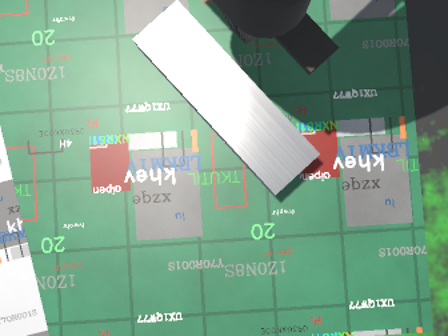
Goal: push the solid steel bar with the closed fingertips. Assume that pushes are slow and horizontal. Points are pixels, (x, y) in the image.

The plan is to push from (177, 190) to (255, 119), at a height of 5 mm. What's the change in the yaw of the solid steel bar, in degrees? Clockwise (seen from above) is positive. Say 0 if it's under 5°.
-25
